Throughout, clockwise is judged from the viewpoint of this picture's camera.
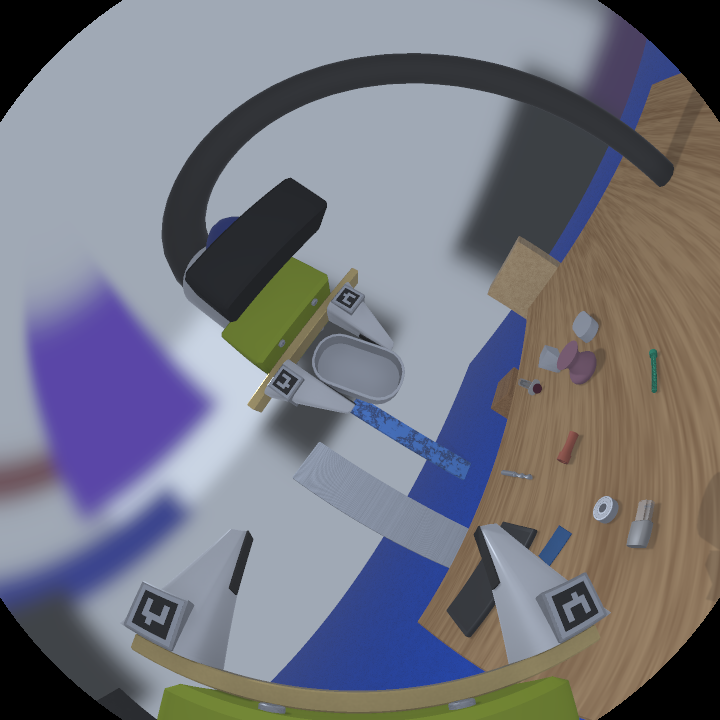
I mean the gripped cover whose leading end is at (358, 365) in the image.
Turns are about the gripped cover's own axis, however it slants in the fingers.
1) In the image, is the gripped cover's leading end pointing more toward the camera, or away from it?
Toward
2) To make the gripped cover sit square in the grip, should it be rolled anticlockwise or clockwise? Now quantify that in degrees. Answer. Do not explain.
Clockwise, 12.6 deg
